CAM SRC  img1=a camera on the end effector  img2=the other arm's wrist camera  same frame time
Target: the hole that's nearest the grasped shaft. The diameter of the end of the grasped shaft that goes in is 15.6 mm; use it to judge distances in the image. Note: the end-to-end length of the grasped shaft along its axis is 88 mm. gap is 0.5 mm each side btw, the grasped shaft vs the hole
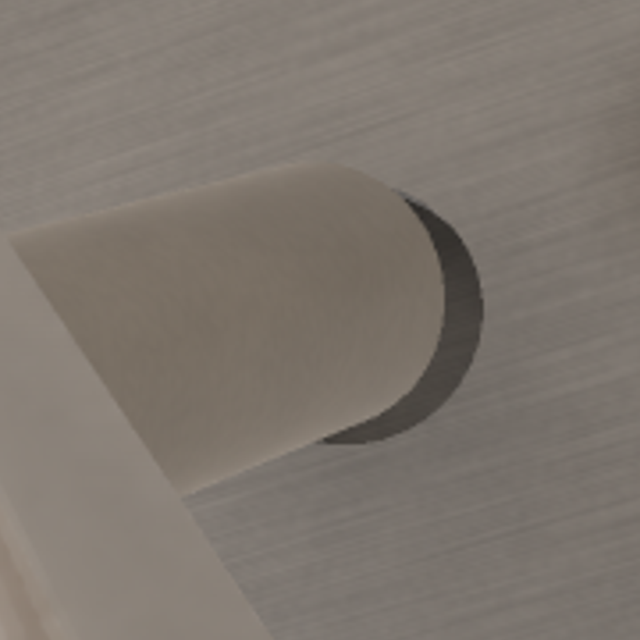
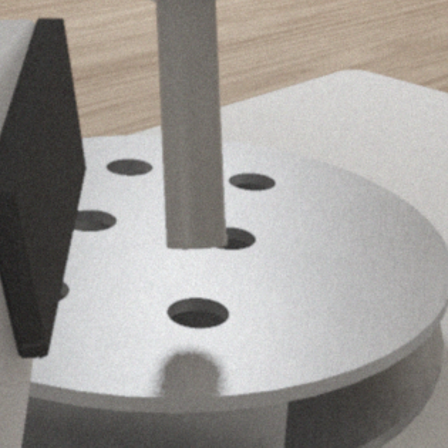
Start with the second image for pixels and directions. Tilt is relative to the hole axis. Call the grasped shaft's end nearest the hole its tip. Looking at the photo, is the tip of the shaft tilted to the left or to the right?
To the right.
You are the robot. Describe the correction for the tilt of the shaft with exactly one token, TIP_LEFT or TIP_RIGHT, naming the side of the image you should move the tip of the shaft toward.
TIP_LEFT
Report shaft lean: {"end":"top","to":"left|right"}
{"end":"top","to":"left"}
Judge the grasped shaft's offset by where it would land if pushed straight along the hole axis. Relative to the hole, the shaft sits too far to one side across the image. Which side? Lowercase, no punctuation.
left
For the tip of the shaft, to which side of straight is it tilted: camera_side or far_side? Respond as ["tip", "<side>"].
["tip", "camera_side"]
